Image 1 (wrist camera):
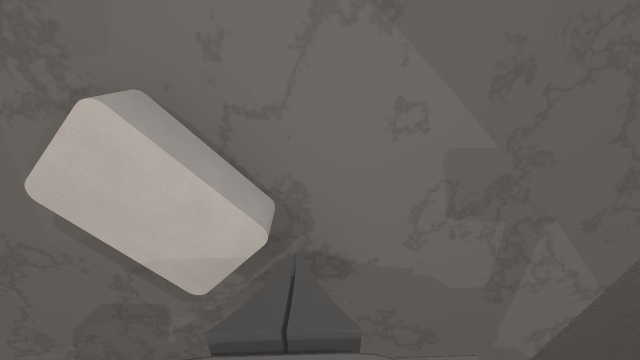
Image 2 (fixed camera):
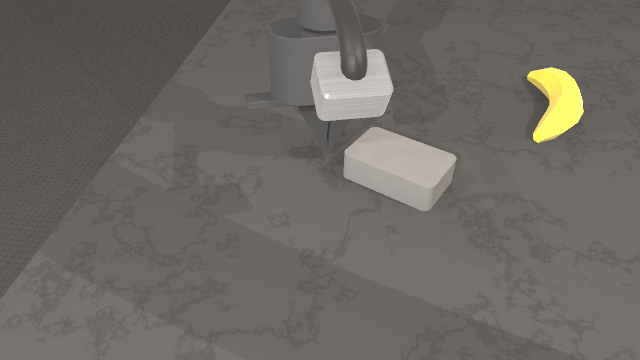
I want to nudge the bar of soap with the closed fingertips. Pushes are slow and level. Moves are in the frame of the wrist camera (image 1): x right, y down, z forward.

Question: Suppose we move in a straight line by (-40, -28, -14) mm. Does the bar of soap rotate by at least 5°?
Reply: No.

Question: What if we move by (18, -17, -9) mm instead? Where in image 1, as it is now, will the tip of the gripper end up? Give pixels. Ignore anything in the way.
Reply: (332, 233)

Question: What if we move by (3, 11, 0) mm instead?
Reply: (301, 286)
